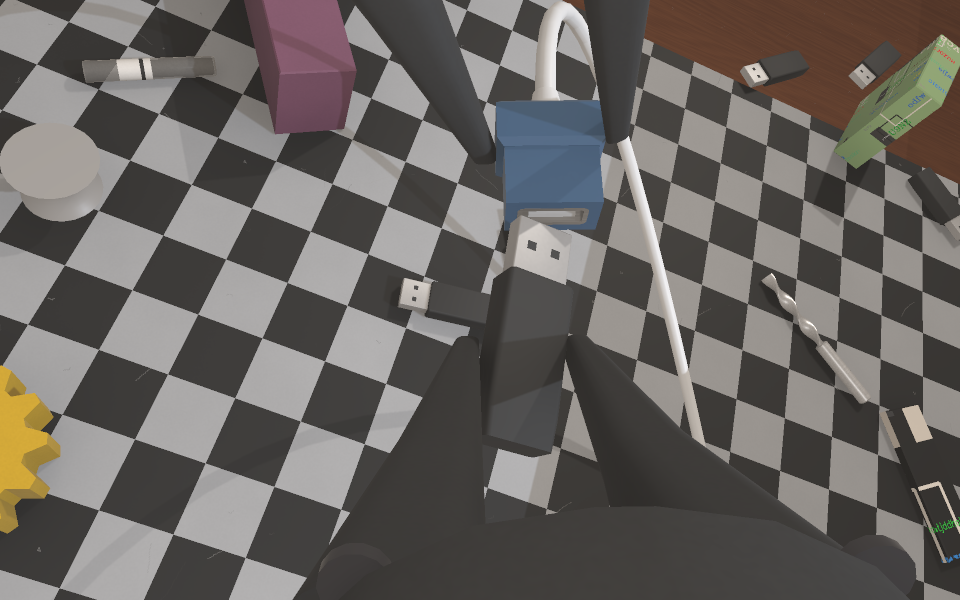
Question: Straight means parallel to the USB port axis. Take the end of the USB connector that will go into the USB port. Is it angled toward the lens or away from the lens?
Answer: Away from the lens

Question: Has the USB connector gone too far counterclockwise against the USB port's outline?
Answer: No

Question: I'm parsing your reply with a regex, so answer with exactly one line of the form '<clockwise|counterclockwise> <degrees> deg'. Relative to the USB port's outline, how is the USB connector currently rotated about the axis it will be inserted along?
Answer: clockwise 26 deg

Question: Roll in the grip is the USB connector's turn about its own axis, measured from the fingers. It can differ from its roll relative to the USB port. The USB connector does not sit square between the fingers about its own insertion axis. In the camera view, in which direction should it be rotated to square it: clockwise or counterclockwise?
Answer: Counterclockwise

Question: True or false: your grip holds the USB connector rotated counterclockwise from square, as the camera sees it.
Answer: False

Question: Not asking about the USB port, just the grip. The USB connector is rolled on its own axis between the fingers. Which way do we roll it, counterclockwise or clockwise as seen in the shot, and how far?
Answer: Counterclockwise, 26°

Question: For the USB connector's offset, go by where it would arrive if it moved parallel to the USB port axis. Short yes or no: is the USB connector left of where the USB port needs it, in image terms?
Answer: Yes

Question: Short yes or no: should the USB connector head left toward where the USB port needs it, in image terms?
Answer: No

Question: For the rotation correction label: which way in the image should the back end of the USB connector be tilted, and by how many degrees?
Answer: Right, 10°

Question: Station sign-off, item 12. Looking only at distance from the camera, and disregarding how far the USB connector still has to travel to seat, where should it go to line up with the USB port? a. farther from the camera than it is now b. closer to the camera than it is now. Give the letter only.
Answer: a

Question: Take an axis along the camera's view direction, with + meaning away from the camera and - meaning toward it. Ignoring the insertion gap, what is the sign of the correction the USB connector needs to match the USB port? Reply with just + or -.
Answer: +
